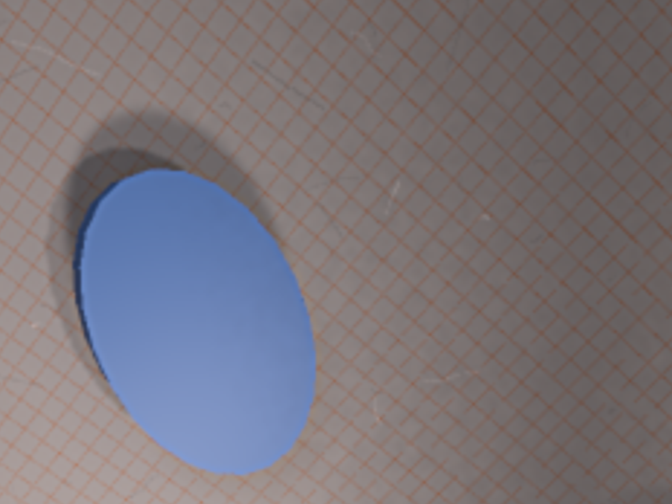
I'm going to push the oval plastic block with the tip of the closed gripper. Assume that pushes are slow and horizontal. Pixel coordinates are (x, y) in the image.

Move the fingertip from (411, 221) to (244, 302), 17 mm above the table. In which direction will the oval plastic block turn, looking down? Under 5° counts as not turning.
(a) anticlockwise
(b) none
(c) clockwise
b
